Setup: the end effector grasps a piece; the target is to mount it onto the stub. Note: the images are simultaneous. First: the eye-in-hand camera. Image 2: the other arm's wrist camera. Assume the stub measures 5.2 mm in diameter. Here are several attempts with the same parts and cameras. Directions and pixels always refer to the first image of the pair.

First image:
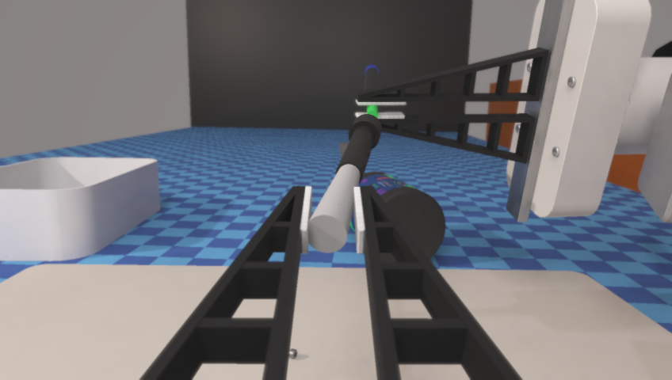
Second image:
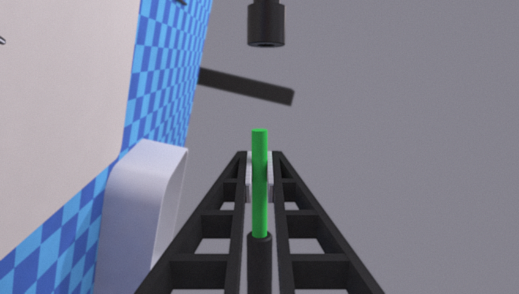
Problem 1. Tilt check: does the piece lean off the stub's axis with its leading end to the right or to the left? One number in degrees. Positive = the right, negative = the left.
6

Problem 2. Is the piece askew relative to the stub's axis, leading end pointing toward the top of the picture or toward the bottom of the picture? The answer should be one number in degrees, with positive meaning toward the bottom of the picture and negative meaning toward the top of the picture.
1

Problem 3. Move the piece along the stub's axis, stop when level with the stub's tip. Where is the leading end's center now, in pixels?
[367, 111]

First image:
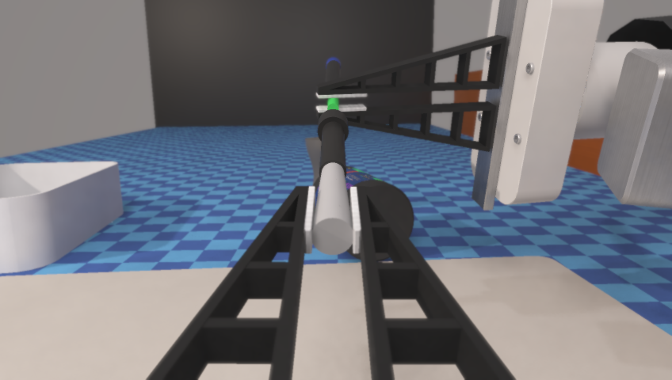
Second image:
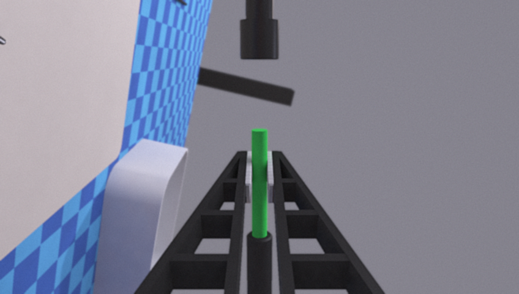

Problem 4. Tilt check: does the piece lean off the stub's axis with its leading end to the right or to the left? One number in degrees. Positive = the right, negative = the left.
0

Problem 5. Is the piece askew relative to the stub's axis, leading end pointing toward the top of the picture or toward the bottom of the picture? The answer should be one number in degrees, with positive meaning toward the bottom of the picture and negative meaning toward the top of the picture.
0

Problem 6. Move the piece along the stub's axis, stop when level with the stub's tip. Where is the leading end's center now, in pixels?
[333, 109]
